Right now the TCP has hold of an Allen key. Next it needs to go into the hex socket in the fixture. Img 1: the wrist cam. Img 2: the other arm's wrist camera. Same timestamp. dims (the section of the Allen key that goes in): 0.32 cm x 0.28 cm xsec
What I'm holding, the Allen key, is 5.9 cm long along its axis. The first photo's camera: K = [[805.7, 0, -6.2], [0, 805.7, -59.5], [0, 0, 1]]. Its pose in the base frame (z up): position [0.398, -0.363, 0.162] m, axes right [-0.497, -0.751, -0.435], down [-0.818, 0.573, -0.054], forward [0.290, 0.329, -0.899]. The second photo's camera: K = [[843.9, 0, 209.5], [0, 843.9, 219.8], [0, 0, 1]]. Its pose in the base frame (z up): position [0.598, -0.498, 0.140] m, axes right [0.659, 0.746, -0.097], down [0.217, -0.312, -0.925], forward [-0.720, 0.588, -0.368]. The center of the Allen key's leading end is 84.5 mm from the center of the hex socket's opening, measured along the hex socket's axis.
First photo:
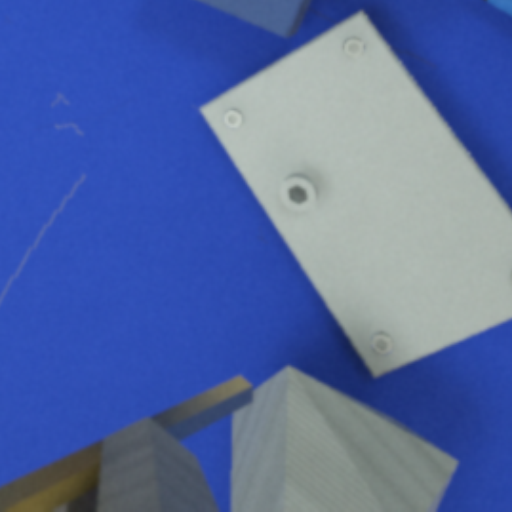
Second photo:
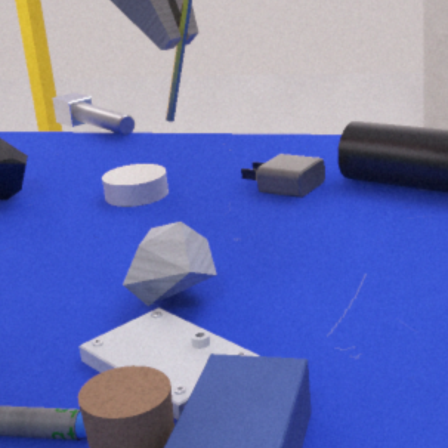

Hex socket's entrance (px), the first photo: (297,194)
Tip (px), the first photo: (241,390)
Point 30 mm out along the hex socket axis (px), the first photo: (281,234)
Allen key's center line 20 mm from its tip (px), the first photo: (157,432)
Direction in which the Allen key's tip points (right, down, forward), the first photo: [0.62, 0.22, 0.75]
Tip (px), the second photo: (169,120)
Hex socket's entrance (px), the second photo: (200,335)
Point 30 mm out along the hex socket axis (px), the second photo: (191,264)
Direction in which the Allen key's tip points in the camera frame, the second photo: [-0.16, 0.86, 0.49]
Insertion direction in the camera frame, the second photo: [0.10, 0.92, 0.37]
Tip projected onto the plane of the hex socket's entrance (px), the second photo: (194,332)
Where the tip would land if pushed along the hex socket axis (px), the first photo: (306,207)

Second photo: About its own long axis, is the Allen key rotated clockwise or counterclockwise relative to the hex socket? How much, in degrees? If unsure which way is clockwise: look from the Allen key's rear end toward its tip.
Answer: Can't tell exactly from this view: somewhere between 24° clockwise and 5° counterclockwise. A closer look or another angle would help.

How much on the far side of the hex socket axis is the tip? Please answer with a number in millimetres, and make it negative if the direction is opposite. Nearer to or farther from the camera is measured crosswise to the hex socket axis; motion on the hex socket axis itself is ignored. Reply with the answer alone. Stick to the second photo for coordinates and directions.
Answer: 2.3

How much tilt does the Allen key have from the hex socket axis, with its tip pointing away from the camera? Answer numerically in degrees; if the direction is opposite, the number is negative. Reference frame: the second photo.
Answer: 9

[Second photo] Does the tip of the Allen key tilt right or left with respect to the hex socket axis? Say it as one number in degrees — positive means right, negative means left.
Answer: -14

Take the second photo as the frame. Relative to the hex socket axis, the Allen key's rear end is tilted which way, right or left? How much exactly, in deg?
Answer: 14° right

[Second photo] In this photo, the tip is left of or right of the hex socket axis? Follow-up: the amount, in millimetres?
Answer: 1.9 mm left
